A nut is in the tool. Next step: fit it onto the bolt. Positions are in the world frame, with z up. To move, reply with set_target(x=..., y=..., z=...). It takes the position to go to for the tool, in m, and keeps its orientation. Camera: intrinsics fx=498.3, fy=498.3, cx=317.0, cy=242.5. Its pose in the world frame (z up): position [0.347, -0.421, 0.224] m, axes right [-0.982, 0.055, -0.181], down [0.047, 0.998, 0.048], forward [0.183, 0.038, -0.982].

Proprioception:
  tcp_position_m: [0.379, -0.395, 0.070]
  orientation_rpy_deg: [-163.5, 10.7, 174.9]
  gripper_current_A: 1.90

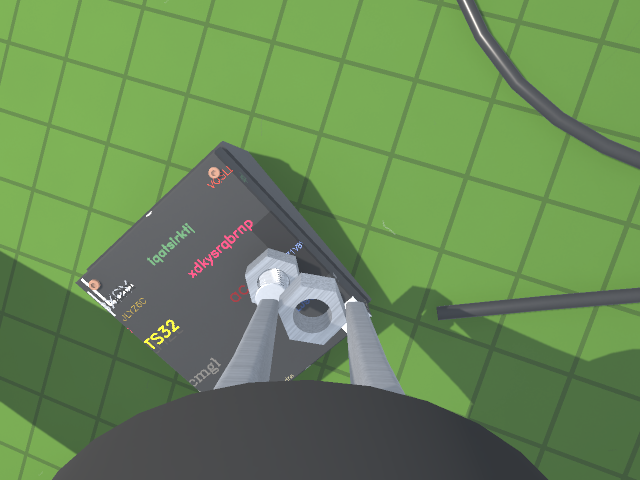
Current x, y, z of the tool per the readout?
[0.379, -0.395, 0.070]
